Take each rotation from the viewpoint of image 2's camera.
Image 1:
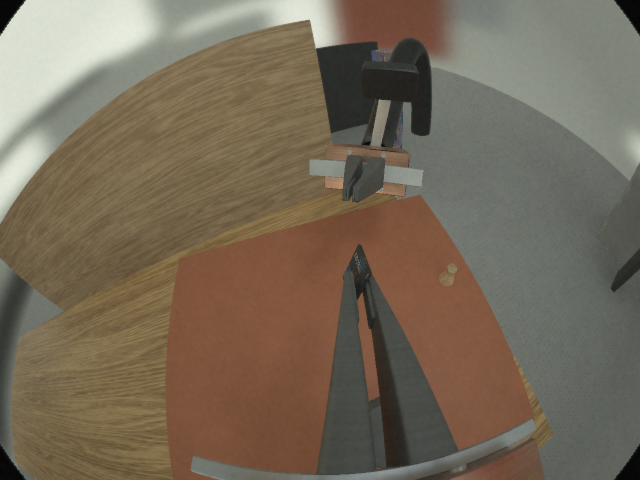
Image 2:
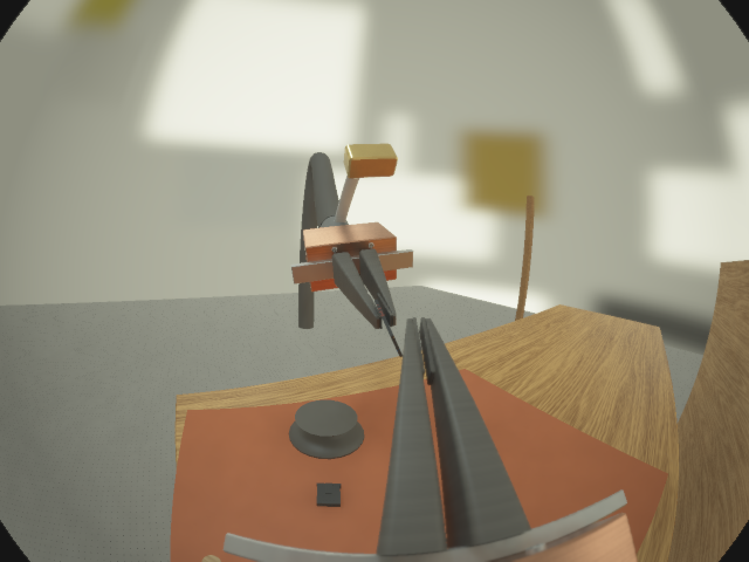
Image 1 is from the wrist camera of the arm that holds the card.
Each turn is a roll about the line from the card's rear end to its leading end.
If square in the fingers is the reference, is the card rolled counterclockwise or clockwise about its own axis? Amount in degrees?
counterclockwise, 20.0°

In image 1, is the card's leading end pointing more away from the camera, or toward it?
away
